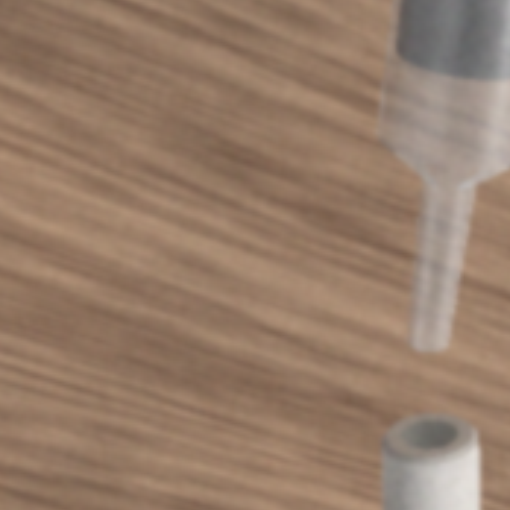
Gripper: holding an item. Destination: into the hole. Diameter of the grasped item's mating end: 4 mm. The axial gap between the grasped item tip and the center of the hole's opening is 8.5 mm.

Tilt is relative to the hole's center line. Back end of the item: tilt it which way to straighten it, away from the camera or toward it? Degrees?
Away from the camera, 5°
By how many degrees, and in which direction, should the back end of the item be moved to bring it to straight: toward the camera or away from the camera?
5°, away from the camera
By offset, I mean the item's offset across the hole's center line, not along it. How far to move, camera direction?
1.7 mm away from the camera.
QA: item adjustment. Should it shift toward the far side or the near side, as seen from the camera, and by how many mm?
Far side, 1.7 mm
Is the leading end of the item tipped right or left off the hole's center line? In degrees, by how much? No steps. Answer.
8 degrees left
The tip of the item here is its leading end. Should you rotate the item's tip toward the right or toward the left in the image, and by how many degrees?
Toward the right, 8°
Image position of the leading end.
x=427, y=341
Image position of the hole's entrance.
x=430, y=434
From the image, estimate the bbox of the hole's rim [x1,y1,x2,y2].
[401, 420, 458, 449]
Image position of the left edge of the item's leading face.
x=406, y=339
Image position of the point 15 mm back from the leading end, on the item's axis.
x=452, y=155
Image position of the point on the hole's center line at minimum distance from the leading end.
x=428, y=331
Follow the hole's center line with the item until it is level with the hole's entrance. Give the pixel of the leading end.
x=428, y=445
